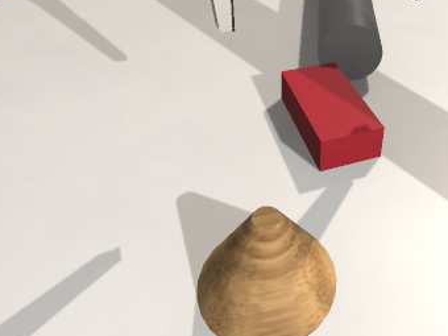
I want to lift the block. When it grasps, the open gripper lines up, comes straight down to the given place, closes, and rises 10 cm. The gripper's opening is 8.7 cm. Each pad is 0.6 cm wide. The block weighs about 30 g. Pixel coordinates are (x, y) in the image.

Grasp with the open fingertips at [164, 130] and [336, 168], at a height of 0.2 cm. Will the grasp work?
No
